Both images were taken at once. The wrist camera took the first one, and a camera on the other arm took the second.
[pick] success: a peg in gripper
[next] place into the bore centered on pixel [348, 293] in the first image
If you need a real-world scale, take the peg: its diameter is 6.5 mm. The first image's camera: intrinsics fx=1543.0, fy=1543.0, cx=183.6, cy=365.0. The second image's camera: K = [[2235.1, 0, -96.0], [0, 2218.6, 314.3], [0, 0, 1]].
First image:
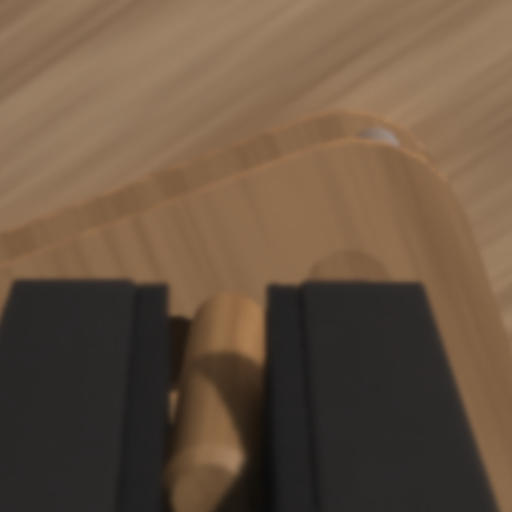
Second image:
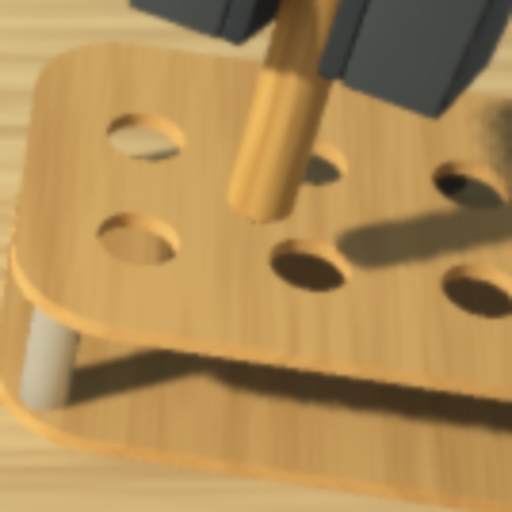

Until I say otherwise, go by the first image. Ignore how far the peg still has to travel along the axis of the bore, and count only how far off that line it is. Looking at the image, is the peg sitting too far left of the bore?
Yes
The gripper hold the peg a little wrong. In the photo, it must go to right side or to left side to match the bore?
Right side
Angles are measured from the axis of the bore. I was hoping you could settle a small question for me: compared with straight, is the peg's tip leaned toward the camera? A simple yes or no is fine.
No
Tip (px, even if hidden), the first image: (229,326)
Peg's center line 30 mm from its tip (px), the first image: (215,447)
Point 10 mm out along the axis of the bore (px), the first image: (357,326)
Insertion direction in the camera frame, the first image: [0.02, -0.32, 0.95]
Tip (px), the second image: (258,206)
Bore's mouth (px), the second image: (138,238)
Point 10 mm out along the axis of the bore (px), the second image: (155,160)
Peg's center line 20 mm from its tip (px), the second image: (307,41)
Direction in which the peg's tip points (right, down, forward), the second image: [-0.11, 0.71, 0.70]
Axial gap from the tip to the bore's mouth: 9.0 mm
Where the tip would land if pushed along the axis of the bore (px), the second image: (240,277)
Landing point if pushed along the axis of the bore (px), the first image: (229,296)
